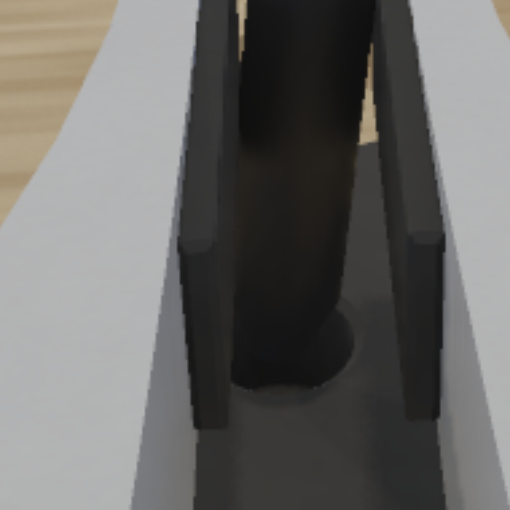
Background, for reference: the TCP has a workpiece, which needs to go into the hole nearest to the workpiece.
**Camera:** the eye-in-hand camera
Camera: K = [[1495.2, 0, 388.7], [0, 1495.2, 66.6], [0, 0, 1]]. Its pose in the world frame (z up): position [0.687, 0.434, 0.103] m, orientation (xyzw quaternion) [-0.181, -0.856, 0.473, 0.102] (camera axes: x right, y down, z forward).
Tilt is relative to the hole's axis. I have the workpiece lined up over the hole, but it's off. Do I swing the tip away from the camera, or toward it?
Away from the camera.

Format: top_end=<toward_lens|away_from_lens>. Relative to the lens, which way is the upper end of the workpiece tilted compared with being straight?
top_end=away_from_lens

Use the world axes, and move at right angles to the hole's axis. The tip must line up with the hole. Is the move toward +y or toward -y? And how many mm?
-y, 3.8 mm

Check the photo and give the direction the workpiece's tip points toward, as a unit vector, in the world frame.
[0.16, 0.07, -0.99]

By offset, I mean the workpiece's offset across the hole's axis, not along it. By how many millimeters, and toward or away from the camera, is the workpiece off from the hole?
4.2 mm toward the camera.

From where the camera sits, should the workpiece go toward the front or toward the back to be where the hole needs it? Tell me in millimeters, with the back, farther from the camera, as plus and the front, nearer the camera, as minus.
+4.2 mm

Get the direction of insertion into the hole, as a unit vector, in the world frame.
[0.00, 0.00, -1.00]

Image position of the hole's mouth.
[281, 334]

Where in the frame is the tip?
[276, 346]

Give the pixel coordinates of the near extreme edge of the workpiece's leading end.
[277, 363]

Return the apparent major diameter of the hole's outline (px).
147 px

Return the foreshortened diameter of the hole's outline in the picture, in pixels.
99 px

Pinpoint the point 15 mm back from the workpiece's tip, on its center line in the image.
[292, 182]

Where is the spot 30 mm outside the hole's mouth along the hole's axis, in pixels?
[266, 23]

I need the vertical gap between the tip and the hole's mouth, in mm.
2.5 mm

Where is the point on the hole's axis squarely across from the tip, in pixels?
[280, 311]

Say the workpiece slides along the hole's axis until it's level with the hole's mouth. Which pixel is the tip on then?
[277, 369]

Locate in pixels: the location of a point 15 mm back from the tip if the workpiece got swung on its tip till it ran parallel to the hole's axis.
[268, 196]
